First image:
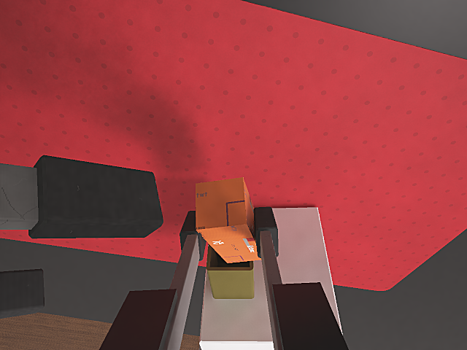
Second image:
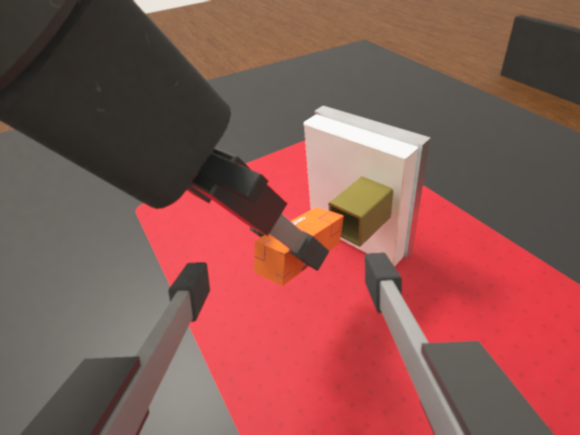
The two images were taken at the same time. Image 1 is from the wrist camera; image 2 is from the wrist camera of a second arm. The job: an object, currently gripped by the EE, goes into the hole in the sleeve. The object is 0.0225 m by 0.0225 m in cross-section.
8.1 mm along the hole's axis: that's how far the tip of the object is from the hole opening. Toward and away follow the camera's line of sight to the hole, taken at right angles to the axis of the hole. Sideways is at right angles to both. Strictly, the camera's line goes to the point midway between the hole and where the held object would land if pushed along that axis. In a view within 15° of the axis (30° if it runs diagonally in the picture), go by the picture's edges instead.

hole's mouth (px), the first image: (230, 249)
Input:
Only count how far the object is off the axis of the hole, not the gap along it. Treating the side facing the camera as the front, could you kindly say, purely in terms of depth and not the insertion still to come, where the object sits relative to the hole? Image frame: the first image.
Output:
In front of it
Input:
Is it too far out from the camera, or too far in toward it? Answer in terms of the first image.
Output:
Too far in toward the camera, 1.5 mm.
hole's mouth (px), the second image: (344, 224)
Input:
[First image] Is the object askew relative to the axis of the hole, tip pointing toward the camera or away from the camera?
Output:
away
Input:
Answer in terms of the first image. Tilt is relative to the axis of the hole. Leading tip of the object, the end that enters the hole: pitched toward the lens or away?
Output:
Away
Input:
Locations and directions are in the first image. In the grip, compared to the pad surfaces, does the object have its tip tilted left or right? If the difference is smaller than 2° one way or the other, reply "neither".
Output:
right
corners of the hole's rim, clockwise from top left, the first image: (212, 234), (249, 233), (249, 267), (209, 267)
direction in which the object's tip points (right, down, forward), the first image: [0.18, 0.44, 0.88]
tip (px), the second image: (327, 225)
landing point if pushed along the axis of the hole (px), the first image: (244, 250)
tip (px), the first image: (243, 243)
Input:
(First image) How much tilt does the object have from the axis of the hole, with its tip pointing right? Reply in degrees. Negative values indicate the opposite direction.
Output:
8
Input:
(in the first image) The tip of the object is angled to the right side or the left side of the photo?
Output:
It is angled to the right side.
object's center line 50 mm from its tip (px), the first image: (228, 217)
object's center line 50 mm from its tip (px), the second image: (287, 250)
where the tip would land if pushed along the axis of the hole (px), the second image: (334, 219)
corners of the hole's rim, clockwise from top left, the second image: (330, 205), (359, 218), (358, 244), (331, 230)
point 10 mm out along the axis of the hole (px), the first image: (229, 241)
